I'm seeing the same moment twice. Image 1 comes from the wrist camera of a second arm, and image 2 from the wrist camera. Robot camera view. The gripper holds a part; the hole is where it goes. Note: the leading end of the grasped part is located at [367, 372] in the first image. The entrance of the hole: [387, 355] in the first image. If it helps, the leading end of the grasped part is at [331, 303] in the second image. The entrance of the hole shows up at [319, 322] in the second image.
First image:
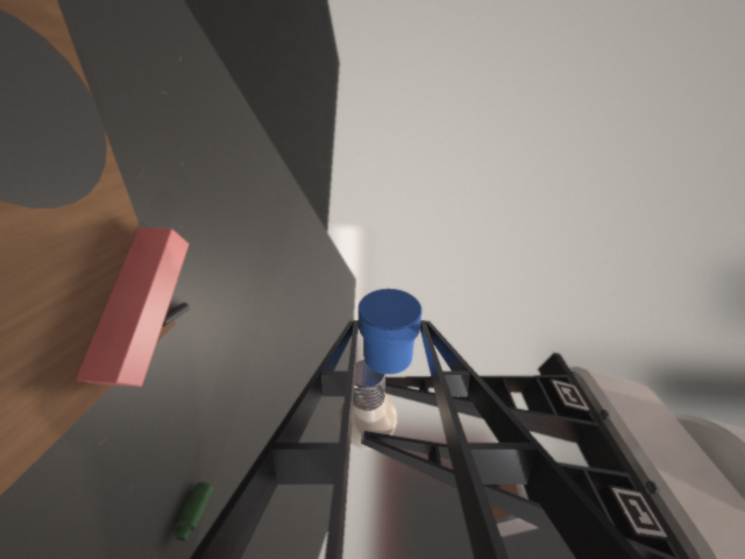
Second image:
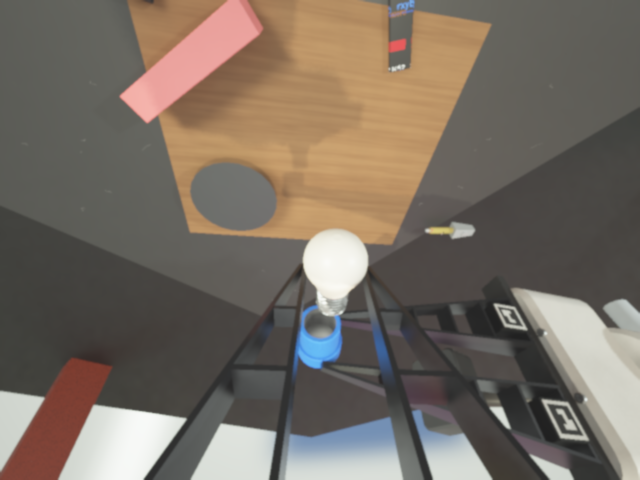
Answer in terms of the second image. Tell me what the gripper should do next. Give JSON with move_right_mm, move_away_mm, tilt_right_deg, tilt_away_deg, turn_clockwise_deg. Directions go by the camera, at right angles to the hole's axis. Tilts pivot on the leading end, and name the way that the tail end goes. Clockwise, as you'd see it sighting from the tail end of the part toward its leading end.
{"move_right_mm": -4.6, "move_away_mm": -8.0, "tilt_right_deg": 0, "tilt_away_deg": 0, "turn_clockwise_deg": 0}
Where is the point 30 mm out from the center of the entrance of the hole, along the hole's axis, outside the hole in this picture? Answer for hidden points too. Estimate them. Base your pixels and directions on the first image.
[386, 402]
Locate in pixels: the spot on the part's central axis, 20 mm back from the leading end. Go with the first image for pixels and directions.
[367, 404]
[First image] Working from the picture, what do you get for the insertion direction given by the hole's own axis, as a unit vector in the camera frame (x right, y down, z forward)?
[0.00, -0.82, -0.57]
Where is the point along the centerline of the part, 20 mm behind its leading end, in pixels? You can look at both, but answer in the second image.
[334, 275]
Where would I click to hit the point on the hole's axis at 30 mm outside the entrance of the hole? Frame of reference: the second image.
[321, 281]
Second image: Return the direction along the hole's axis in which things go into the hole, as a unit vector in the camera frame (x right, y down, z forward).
[-0.02, 0.72, 0.70]
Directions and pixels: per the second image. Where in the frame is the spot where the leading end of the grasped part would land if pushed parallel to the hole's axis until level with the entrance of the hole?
[331, 307]
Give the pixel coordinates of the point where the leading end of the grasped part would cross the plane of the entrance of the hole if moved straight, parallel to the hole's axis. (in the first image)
[367, 365]
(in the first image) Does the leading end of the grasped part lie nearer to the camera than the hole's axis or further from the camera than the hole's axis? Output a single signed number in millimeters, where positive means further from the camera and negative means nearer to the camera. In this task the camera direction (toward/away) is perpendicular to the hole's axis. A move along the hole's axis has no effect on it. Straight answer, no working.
-5.2
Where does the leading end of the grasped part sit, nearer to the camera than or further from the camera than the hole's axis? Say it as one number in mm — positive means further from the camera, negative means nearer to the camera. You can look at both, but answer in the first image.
-5.2
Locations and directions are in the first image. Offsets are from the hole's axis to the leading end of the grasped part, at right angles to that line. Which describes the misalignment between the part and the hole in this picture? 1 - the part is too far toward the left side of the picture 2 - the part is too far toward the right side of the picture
1
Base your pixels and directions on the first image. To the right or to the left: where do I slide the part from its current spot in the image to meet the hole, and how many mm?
To the right, 7.6 mm
